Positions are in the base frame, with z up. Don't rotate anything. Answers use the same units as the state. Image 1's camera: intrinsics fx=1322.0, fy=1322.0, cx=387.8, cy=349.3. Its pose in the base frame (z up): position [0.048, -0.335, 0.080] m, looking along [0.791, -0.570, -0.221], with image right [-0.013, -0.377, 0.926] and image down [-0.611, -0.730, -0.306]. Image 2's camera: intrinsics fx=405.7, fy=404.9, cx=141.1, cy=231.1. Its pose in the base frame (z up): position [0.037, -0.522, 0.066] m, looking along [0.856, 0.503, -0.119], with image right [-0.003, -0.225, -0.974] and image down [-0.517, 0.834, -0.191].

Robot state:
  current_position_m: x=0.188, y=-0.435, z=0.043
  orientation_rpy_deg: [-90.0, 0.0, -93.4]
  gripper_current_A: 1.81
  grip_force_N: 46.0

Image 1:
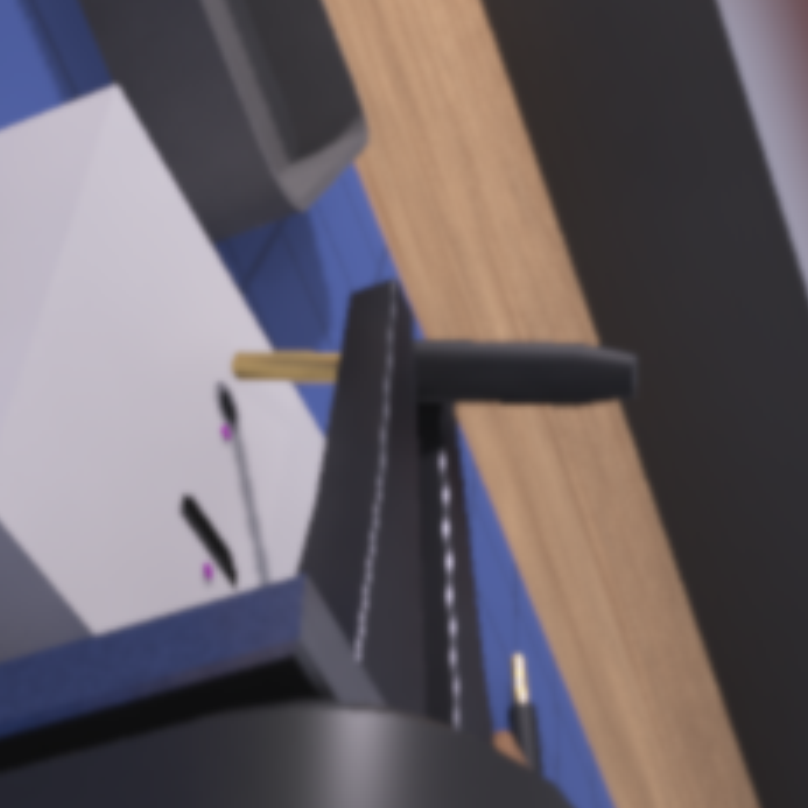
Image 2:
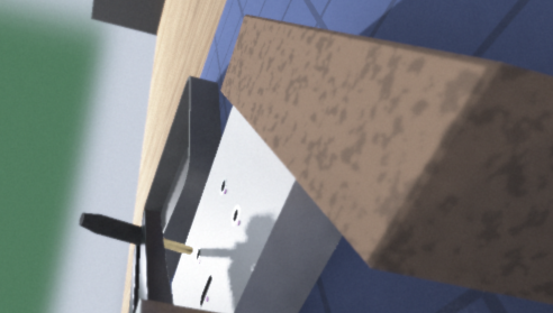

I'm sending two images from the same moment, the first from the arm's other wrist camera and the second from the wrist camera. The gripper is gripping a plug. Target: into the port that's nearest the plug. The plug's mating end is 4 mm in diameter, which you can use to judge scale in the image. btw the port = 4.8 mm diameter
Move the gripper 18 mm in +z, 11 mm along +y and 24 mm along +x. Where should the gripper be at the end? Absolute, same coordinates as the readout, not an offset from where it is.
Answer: x=0.212, y=-0.424, z=0.061
